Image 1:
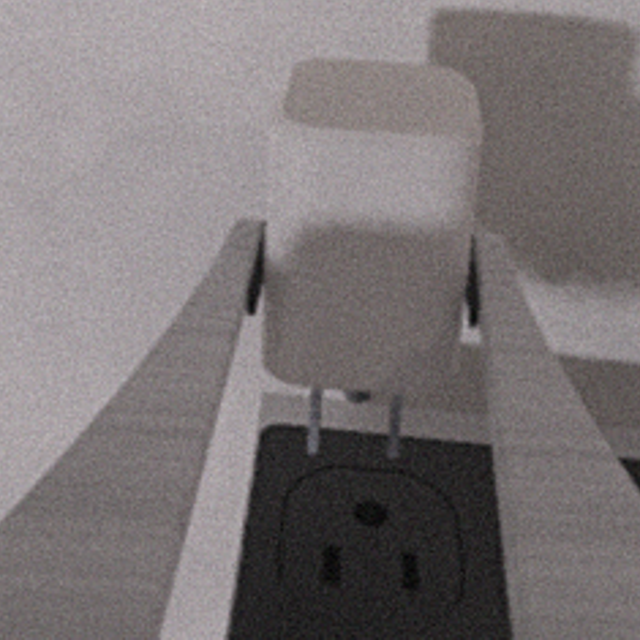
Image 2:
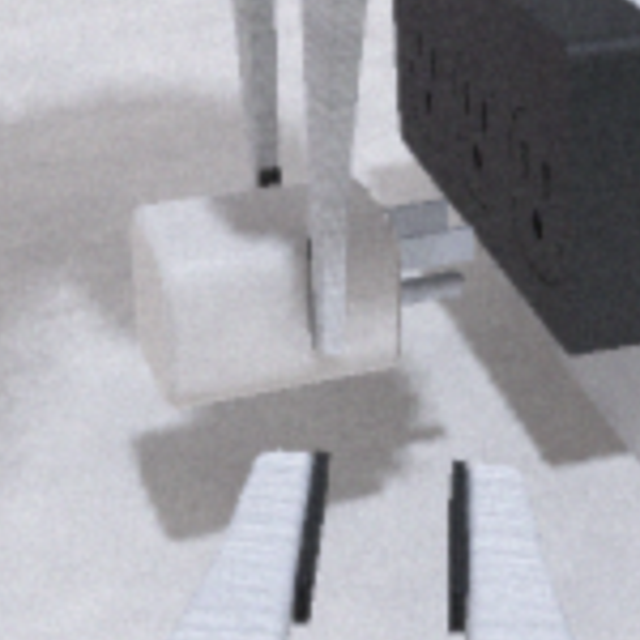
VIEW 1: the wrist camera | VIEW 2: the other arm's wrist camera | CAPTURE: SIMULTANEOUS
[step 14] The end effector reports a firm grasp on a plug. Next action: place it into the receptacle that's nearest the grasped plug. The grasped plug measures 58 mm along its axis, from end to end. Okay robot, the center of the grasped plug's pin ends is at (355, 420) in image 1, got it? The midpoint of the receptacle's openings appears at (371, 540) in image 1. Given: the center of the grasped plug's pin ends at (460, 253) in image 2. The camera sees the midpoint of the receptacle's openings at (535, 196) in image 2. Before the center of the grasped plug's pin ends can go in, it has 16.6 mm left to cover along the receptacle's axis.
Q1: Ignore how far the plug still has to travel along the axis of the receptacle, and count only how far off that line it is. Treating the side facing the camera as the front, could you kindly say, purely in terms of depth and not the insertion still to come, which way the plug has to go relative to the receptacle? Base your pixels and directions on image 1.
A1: Toward the front

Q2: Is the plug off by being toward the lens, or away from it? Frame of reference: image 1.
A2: Away from the lens, 6 mm.

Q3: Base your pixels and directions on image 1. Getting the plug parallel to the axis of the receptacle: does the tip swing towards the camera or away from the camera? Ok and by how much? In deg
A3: 2° towards

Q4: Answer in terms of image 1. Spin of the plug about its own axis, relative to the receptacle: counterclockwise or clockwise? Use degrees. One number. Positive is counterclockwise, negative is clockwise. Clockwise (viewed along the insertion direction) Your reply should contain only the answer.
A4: -2
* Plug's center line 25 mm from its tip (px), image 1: (365, 286)
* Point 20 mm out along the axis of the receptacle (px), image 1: (391, 435)
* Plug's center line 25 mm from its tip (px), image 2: (330, 275)
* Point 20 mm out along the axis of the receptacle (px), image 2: (433, 211)
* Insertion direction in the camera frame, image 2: [0.95, -0.11, 0.28]
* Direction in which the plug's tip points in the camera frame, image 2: [0.92, -0.11, 0.37]
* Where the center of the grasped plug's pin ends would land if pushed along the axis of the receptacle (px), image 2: (545, 240)
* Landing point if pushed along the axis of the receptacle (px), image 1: (340, 504)
